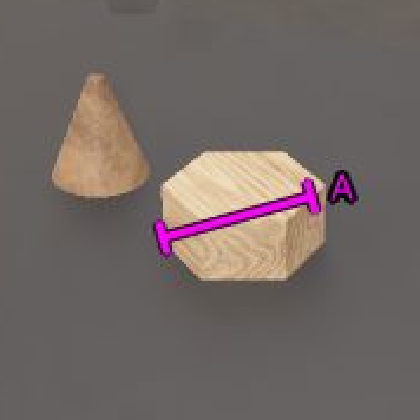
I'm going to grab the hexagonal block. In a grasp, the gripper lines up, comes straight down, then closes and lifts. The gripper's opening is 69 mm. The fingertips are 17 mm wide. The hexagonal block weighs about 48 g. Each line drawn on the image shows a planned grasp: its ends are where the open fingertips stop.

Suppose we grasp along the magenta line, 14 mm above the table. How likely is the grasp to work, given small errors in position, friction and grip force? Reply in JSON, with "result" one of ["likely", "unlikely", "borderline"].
{"result": "likely"}
